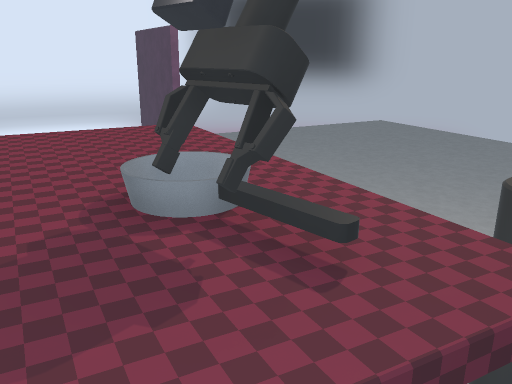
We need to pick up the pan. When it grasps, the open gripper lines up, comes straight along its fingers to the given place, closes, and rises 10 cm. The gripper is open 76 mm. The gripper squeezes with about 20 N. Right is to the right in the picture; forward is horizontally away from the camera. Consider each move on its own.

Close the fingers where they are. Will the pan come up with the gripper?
No

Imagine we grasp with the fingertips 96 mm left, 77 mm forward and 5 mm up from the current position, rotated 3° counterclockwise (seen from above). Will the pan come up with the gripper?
No

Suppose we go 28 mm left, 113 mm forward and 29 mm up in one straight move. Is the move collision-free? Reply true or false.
true

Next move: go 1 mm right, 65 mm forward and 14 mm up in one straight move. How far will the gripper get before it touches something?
All the way
